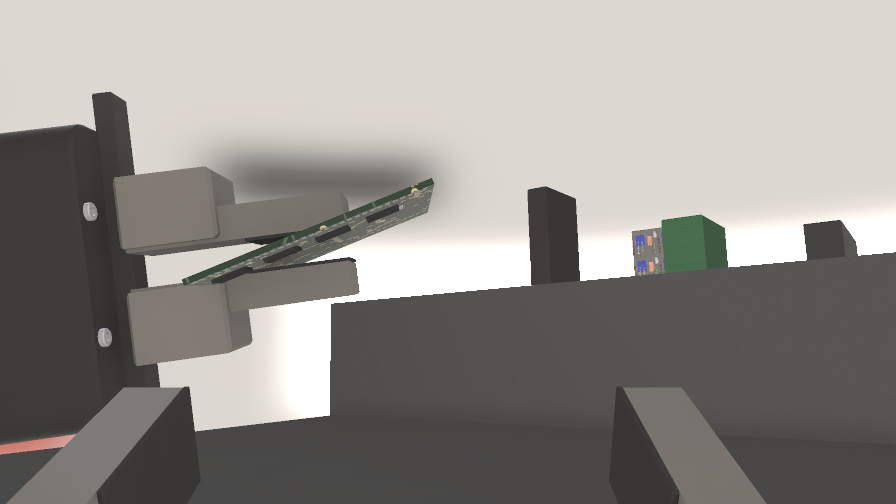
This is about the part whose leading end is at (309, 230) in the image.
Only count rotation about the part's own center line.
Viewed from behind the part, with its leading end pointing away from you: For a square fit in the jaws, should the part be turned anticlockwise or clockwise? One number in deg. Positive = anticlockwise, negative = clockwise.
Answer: +15
